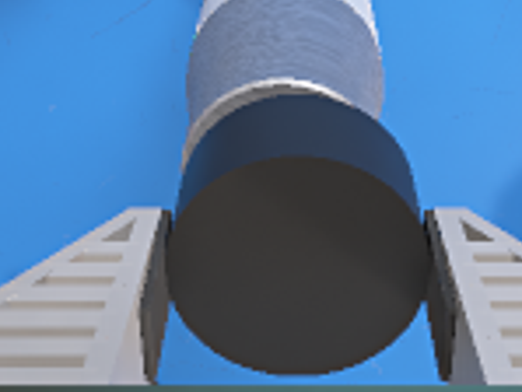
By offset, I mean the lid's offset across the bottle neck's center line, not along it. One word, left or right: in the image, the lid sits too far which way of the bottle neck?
right
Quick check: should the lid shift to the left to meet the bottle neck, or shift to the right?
It should shift to the left.
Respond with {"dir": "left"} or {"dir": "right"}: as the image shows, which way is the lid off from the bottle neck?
{"dir": "right"}
